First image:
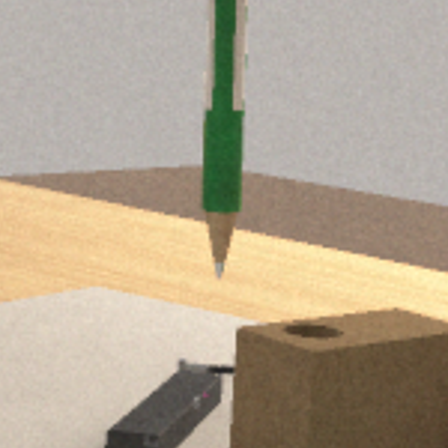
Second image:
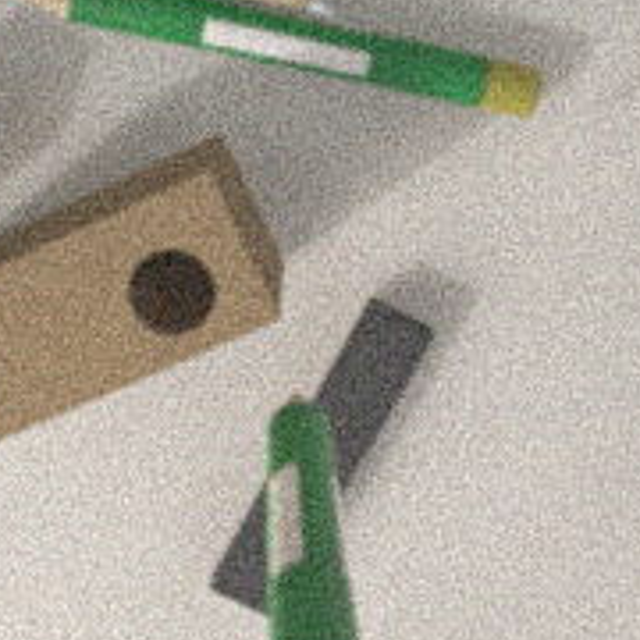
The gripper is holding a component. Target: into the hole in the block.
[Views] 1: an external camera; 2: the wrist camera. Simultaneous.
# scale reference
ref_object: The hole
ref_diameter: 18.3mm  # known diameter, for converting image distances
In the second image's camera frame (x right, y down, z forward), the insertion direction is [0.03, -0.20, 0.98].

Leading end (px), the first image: [219, 279]
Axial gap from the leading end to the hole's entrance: 11.9 mm
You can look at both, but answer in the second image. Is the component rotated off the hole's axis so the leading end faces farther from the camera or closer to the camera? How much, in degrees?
1.0° farther
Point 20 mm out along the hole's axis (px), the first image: [317, 264]
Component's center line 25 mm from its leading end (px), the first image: [221, 197]
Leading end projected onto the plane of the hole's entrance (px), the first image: [216, 318]
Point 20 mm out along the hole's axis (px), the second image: [162, 321]
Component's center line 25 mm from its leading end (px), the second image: [299, 438]
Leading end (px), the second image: [295, 393]
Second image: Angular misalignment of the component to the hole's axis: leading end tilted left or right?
Left
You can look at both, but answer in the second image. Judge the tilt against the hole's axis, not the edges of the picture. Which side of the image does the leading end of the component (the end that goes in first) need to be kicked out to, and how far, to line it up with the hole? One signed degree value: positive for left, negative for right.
-1.9°
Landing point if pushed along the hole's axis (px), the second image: [296, 374]
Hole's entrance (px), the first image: [312, 331]
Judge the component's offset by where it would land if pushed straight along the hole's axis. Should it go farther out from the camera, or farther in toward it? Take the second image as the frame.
Farther in toward the camera, 12.7 mm.
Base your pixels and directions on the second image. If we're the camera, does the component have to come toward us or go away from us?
toward us
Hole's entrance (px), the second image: [171, 292]
